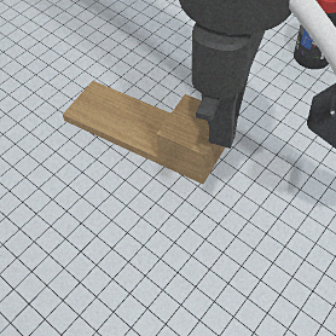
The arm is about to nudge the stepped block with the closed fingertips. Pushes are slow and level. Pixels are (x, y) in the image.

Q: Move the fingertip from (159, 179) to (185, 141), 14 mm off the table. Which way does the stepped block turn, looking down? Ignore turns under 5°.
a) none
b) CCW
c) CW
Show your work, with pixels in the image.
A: In the image, it goes mostly up.
The center of mass is at (169, 132).
The push's line passes right of the center of mass.
Pushing up, right of the center of mass, turns it counterclockwise.
Answer: b
